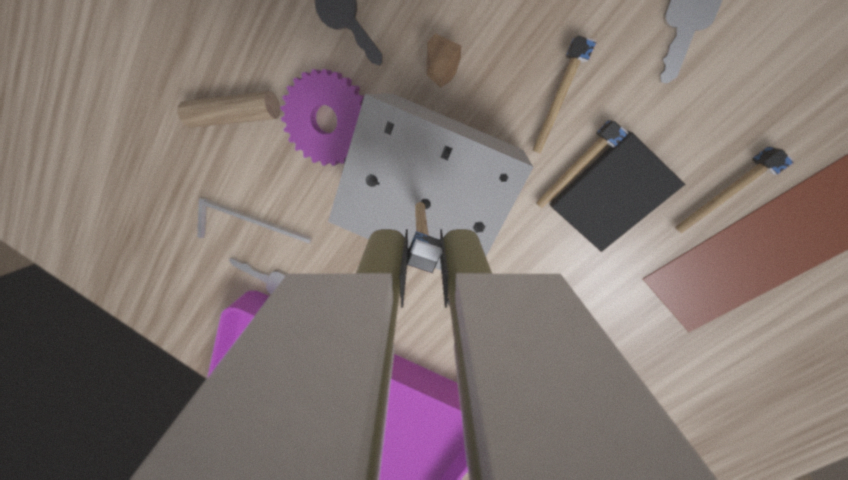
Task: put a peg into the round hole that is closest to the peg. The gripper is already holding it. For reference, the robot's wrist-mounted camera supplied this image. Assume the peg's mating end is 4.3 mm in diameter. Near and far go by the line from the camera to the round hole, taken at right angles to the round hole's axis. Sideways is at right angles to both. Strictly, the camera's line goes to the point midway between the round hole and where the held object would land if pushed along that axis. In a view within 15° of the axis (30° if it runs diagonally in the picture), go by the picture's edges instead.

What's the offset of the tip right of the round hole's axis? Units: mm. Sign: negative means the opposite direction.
-1.4
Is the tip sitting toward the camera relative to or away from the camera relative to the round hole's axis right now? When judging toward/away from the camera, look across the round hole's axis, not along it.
Away
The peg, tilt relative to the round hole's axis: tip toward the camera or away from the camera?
Away
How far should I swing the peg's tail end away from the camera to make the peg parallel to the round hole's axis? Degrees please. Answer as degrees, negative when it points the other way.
5.8
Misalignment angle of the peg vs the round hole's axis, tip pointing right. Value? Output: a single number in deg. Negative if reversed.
-10.2
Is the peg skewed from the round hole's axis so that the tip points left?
Yes
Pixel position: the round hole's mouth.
[425, 203]
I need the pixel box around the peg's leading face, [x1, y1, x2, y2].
[414, 202, 424, 211]
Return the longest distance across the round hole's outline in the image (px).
12 px
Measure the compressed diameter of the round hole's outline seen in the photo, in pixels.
11 px
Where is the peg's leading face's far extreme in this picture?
[417, 211]
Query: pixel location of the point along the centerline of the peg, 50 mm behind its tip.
[424, 257]
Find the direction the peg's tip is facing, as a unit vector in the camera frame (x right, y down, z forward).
[-0.04, -0.38, 0.92]
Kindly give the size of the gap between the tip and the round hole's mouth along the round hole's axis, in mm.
1.9 mm
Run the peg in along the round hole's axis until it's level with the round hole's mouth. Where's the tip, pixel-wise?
[420, 205]
